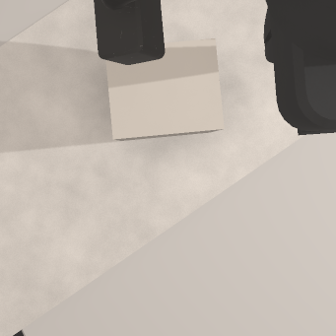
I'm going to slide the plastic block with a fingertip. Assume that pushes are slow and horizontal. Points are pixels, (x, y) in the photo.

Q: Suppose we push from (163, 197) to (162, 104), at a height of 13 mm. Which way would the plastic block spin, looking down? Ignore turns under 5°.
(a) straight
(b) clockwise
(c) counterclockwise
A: a
